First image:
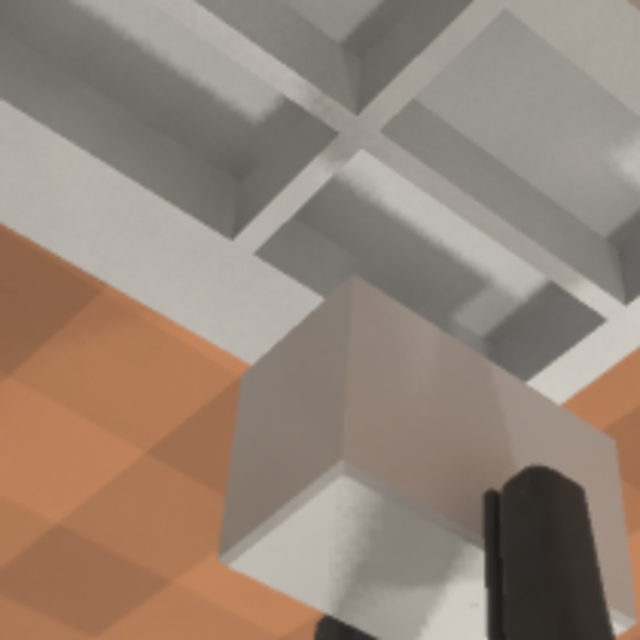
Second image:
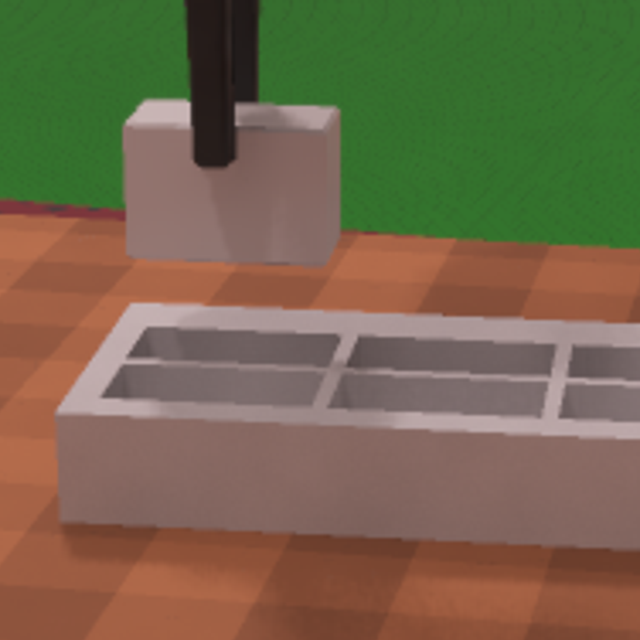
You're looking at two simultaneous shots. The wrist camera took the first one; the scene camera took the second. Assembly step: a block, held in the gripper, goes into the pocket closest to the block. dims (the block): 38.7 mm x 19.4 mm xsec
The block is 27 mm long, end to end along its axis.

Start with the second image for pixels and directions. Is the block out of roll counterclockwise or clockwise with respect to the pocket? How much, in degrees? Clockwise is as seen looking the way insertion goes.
0 deg
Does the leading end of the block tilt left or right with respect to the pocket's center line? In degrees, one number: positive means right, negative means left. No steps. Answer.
0
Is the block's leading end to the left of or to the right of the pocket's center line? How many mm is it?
0 mm
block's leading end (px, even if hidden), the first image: [434, 403]
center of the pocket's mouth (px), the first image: [435, 287]
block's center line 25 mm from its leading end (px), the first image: [434, 583]
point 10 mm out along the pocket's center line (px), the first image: [435, 344]
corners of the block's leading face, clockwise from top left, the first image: [252, 368], [354, 276], [604, 435], [500, 509]
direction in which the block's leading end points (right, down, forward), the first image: [-0.03, -0.71, 0.70]
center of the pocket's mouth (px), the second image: [236, 346]
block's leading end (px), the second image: [235, 250]
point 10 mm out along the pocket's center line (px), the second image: [235, 297]
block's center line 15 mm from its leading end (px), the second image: [233, 175]
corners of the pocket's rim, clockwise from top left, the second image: [146, 326], [343, 334], [328, 367], [125, 358]
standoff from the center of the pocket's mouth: 20 mm
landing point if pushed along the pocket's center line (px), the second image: [237, 346]
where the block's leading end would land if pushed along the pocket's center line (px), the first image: [434, 287]
